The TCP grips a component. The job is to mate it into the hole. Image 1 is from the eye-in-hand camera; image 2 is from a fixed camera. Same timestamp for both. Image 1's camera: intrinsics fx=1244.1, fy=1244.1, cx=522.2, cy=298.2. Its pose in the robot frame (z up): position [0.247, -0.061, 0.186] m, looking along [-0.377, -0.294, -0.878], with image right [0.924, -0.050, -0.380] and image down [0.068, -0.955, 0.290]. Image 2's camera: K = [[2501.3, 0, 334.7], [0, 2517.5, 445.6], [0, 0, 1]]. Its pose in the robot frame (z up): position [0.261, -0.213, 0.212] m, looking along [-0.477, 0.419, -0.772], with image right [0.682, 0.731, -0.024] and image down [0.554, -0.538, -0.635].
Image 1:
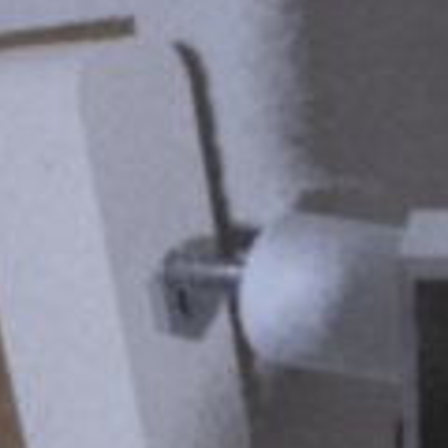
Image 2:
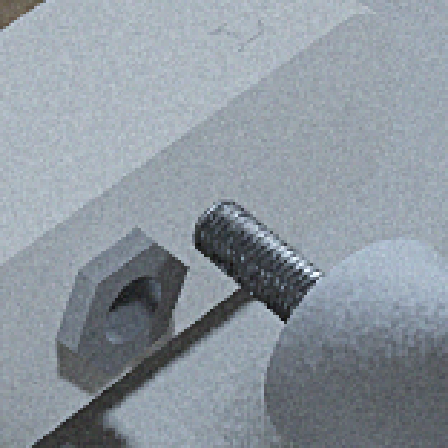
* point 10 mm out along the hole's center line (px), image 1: (244, 296)
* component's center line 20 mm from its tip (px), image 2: (349, 335)
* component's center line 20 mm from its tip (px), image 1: (281, 286)
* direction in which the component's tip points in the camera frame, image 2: [-0.64, -0.55, 0.54]
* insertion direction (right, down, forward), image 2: [-0.72, -0.53, 0.45]
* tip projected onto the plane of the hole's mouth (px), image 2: (178, 199)
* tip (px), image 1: (171, 268)
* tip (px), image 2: (215, 225)
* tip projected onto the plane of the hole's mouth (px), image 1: (144, 268)
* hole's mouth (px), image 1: (192, 295)
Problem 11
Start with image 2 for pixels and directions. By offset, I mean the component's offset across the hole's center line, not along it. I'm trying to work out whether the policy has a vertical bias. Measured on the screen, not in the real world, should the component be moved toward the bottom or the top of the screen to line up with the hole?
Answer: Bottom
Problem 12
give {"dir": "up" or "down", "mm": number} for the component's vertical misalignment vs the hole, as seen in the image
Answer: {"dir": "up", "mm": 11.3}
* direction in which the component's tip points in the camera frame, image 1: [-0.90, -0.14, 0.41]
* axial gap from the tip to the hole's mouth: 5.1 mm
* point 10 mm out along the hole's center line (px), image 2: (203, 361)
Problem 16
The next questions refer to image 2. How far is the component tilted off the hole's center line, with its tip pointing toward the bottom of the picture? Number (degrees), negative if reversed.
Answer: -4
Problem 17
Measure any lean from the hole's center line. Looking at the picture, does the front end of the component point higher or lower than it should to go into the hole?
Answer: higher
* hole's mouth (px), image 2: (132, 309)
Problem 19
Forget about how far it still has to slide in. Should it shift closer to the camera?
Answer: No
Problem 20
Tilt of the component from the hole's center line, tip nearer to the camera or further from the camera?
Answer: further
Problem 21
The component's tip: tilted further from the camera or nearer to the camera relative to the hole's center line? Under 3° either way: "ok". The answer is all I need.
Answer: further
